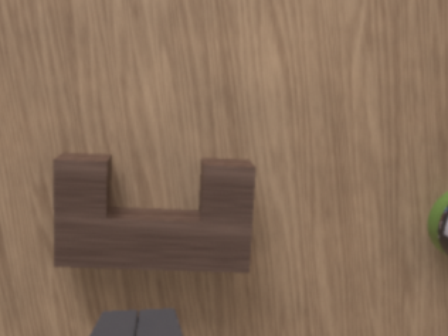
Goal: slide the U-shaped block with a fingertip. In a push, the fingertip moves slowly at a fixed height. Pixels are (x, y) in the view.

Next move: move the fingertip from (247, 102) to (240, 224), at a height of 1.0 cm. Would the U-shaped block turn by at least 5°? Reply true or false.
true
